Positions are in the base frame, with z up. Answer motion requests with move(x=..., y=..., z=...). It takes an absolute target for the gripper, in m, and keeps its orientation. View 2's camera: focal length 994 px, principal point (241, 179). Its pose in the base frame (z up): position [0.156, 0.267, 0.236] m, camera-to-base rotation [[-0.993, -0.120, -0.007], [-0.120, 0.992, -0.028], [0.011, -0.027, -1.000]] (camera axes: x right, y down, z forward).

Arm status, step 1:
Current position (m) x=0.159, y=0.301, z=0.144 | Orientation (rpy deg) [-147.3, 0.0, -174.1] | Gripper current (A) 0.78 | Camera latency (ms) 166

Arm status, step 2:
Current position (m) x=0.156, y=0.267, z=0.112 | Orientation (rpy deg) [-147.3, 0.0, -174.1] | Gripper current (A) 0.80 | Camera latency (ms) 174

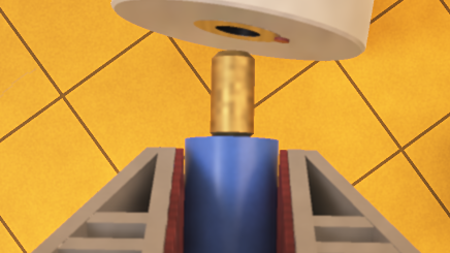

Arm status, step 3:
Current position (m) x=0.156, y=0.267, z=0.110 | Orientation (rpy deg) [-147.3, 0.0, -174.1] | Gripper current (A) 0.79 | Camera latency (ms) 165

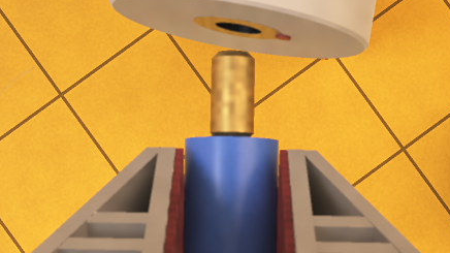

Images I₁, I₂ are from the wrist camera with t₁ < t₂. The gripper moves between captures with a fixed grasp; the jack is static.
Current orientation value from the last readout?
[-147.3, 0.0, -174.1]
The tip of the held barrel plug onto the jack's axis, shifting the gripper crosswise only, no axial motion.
move(x=0.156, y=0.267, z=0.109)
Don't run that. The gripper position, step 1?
x=0.159, y=0.301, z=0.144
